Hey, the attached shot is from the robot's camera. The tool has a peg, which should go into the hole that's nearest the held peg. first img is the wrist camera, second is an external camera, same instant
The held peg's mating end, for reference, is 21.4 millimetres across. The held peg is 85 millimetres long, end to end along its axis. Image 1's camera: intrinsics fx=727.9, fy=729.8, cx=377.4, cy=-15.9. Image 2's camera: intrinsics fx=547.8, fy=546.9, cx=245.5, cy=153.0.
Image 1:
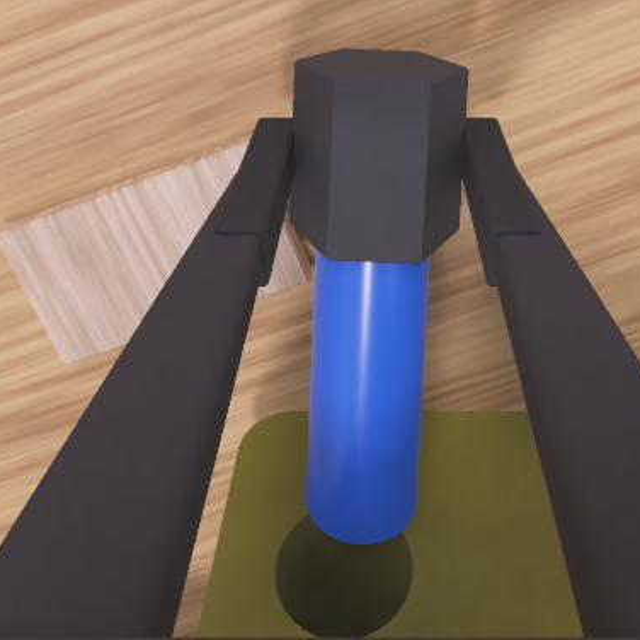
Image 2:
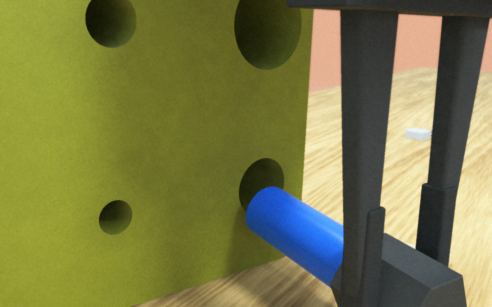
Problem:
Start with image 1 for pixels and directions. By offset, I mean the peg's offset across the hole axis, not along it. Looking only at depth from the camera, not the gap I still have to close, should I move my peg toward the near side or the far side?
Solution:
Toward the near side.
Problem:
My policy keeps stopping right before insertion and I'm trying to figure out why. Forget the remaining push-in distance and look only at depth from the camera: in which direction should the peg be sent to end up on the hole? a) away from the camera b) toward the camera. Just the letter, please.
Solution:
b
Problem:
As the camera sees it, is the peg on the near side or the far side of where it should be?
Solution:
the far side
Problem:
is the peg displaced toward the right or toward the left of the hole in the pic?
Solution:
toward the right
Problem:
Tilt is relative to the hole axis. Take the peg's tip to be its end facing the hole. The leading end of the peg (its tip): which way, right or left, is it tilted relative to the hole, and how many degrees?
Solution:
Left, 3°
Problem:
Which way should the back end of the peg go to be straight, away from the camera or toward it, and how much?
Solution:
Toward the camera, 6 degrees.
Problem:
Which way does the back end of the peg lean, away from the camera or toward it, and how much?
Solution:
Away from the camera, 6 degrees.
